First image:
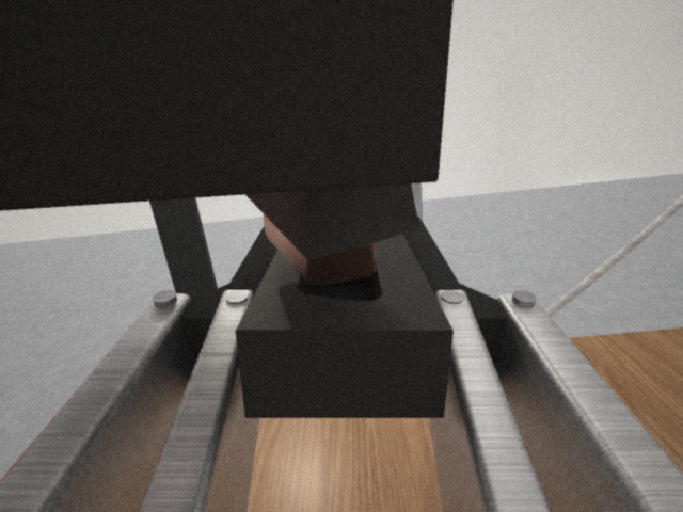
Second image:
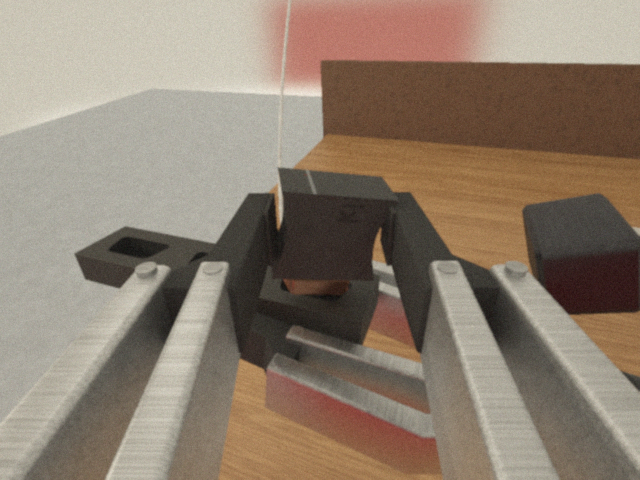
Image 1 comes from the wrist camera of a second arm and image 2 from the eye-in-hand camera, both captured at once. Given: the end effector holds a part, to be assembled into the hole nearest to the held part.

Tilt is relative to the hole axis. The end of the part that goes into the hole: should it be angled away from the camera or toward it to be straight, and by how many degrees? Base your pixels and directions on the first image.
Toward the camera, 11°
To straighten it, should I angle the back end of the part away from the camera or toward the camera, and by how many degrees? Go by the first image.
Away from the camera, 11 degrees
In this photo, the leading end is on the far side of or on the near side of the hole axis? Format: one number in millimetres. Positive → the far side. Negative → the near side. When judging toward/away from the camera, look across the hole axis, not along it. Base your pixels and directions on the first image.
-3.1
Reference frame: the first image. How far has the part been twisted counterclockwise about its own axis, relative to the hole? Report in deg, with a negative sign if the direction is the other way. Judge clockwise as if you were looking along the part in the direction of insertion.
30
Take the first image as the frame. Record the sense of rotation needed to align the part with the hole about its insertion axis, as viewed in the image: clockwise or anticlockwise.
clockwise
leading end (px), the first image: (312, 251)
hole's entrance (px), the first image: (339, 267)
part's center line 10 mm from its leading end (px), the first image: (310, 203)
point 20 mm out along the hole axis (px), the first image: (339, 168)
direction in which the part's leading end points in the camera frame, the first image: [-0.01, 0.86, 0.50]
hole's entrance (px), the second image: (313, 285)
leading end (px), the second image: (316, 285)
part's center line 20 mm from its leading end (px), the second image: (324, 244)
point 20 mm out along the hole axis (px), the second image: (312, 244)
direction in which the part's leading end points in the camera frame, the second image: [-0.16, 0.83, 0.53]
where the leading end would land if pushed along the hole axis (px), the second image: (316, 294)
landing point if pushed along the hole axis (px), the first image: (312, 273)
